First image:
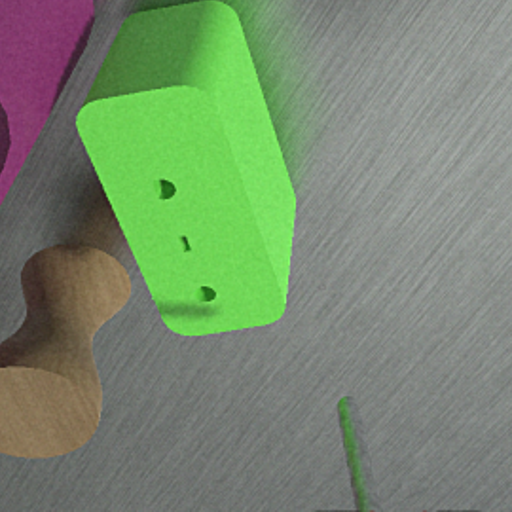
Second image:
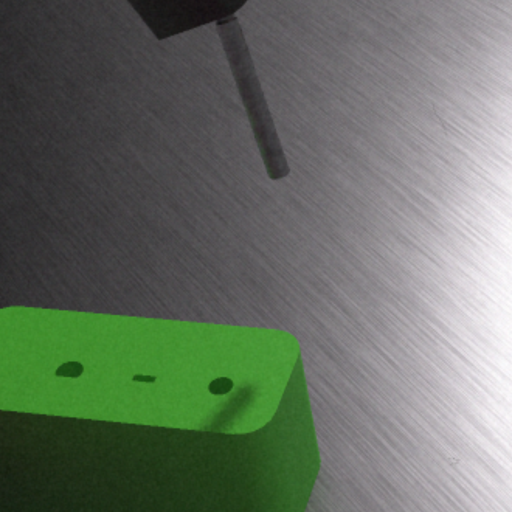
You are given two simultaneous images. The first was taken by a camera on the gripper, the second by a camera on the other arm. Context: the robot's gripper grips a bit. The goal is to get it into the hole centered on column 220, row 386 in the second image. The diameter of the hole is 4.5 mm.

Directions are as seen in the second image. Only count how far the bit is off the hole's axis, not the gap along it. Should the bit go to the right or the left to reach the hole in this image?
The left

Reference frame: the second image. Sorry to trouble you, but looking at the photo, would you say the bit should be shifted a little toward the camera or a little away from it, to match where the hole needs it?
toward

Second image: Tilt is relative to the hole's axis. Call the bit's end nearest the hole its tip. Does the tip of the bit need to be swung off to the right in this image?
No.

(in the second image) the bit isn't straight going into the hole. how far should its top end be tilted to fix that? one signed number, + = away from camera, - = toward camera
-18°

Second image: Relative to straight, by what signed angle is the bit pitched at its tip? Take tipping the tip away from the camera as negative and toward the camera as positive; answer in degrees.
+18°

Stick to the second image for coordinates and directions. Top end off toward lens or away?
away
